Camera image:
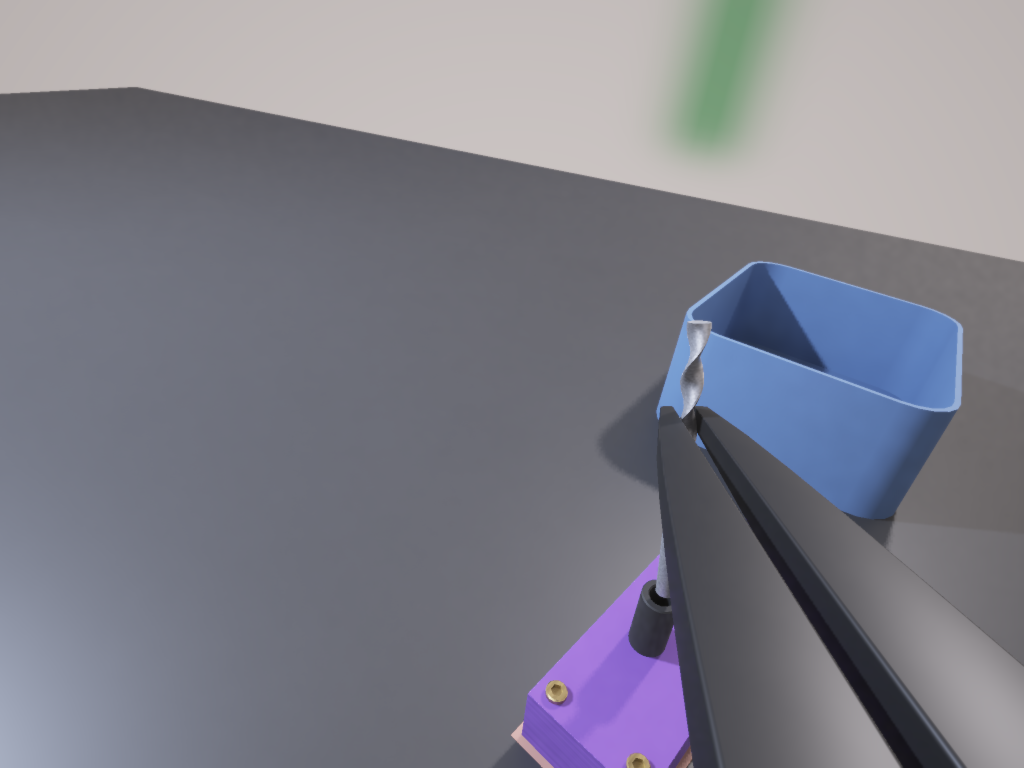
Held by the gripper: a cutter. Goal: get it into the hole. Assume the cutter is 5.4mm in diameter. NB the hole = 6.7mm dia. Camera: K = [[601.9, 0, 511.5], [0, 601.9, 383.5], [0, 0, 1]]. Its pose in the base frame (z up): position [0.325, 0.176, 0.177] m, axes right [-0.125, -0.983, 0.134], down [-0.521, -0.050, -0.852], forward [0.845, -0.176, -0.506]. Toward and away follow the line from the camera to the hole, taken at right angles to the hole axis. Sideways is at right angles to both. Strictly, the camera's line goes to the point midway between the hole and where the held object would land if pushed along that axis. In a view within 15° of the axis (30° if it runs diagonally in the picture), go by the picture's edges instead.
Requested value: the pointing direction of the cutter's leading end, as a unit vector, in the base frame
[-0.15, -0.11, -0.98]
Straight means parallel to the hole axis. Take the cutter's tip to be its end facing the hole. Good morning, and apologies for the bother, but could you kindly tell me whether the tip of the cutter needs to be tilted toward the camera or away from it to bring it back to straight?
Away
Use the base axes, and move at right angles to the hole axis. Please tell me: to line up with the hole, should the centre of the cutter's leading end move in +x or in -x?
+x
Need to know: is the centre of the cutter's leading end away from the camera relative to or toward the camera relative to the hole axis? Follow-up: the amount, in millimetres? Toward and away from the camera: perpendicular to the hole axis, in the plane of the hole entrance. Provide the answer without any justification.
0.6 mm toward
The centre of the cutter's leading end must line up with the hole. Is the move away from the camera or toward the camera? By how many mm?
0.6 mm away
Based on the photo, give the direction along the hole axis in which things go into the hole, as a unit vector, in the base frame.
[0.07, -0.08, -0.99]
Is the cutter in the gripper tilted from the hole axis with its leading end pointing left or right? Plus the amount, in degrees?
9° right
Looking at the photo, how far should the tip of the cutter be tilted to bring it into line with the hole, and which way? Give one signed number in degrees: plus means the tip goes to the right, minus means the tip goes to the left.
-9°
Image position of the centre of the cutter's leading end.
[665, 592]
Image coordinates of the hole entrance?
[661, 595]
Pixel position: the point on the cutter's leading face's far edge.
[667, 587]
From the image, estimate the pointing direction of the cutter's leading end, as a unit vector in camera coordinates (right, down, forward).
[0.00, 0.92, 0.39]
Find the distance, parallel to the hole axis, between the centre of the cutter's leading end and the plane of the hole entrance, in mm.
2.4 mm
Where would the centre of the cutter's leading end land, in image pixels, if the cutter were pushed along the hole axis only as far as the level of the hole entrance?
[663, 597]
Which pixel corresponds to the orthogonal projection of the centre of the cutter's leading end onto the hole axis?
[663, 590]
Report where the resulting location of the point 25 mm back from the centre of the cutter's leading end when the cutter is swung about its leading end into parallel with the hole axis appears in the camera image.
[686, 530]
